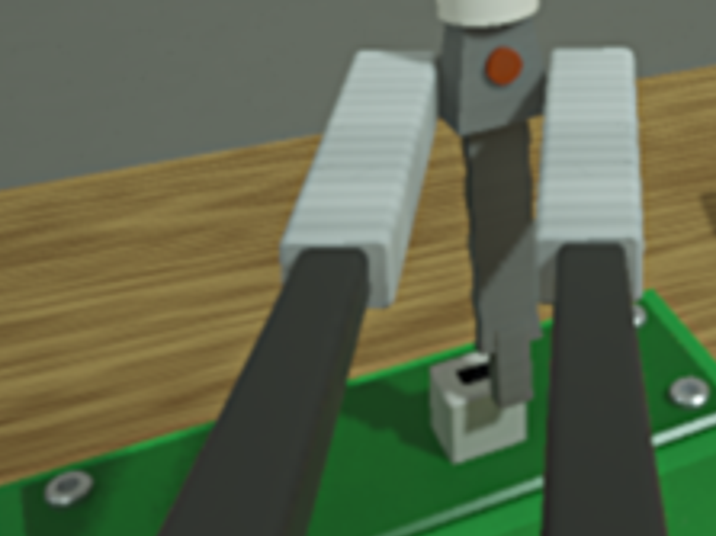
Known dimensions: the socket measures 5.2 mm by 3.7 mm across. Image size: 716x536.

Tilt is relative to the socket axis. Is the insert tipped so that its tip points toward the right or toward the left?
Its tip points toward the right.
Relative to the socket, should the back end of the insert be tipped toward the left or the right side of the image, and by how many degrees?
Toward the right side, 2 degrees
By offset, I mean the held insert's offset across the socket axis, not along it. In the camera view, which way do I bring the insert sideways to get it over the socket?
To the left
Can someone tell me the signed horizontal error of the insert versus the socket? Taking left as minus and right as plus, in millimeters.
+5 mm
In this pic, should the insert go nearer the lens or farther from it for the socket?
Farther
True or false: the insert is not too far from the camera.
True
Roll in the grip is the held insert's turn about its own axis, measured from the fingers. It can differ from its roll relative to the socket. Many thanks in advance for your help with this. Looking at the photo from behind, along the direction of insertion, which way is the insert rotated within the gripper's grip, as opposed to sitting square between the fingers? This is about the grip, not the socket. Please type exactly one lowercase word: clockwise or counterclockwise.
counterclockwise
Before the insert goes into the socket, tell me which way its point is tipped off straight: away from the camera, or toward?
Toward
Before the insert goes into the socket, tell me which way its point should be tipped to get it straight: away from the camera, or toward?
Away
